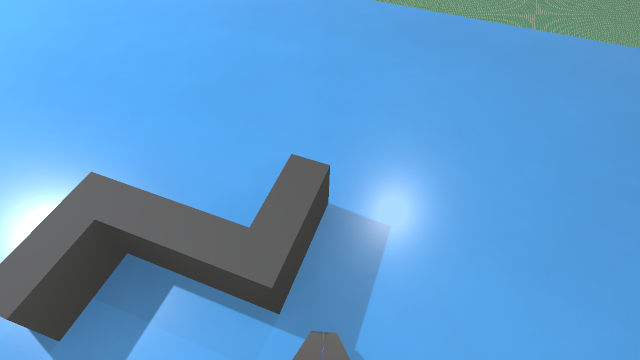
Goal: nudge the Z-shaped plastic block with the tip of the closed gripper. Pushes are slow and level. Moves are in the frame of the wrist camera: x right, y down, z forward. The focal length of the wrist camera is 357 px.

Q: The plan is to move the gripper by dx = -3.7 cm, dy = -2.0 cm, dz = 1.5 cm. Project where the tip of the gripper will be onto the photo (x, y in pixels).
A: (237, 277)

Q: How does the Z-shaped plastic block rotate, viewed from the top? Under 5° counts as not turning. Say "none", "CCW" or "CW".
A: none

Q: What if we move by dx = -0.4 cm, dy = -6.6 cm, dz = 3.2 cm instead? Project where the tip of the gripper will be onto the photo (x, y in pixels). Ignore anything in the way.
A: (314, 171)

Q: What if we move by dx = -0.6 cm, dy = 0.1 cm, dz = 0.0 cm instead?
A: (308, 342)
